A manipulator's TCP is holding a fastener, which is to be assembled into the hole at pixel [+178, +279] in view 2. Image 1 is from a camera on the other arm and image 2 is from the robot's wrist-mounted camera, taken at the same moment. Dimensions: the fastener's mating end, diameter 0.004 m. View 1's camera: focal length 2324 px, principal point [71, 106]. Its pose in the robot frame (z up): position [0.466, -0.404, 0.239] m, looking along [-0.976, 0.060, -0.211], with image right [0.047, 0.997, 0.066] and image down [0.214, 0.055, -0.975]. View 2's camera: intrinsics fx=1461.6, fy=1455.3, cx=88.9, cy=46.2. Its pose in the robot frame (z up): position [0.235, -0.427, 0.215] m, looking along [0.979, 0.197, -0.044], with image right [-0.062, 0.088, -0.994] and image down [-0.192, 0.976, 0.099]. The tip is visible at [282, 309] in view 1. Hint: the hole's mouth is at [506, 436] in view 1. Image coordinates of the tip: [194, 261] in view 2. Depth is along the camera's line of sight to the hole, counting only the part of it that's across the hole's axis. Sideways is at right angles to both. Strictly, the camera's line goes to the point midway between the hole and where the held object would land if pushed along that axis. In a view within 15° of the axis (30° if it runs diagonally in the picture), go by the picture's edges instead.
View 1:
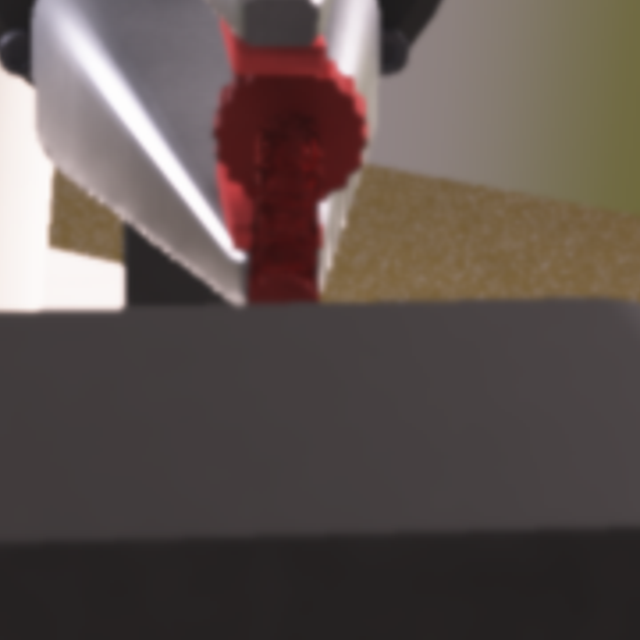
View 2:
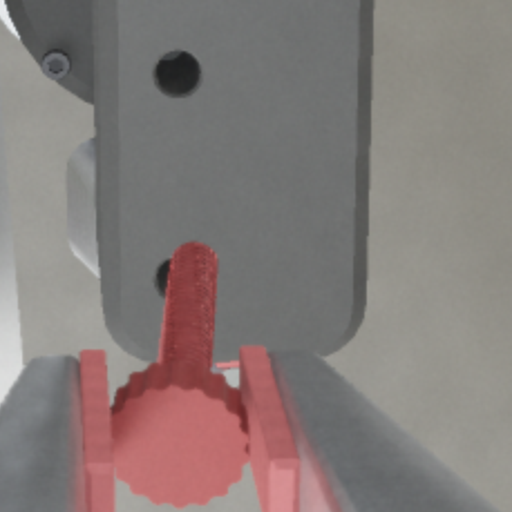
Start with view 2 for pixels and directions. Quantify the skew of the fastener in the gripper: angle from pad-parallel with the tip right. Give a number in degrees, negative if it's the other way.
8

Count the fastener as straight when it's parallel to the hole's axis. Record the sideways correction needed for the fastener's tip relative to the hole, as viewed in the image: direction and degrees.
Left, 10°

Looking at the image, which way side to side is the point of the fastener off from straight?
Right
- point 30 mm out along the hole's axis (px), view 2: [211, 418]

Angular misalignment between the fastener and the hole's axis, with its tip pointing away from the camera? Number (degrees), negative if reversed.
-7
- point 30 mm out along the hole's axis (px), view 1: [390, 234]
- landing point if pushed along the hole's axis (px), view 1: [332, 438]
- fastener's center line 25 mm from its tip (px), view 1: [290, 124]
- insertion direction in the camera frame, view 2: [-0.02, -0.20, 0.98]
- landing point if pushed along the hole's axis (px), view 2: [177, 199]
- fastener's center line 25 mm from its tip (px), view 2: [177, 440]

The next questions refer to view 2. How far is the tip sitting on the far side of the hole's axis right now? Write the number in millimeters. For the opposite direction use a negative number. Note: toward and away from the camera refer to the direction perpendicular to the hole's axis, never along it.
-7.8
